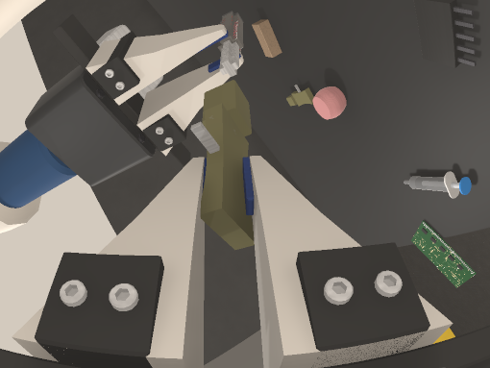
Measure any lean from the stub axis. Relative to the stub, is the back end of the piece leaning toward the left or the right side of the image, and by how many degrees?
Toward the right side, 2 degrees
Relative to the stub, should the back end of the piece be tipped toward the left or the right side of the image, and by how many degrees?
Toward the left side, 2 degrees
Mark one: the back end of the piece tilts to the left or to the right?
right
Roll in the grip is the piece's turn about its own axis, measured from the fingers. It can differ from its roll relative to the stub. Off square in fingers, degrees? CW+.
-27°
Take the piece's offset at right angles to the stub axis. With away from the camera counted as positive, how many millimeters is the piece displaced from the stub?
-3.6 mm
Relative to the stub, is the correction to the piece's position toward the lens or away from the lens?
Away from the lens
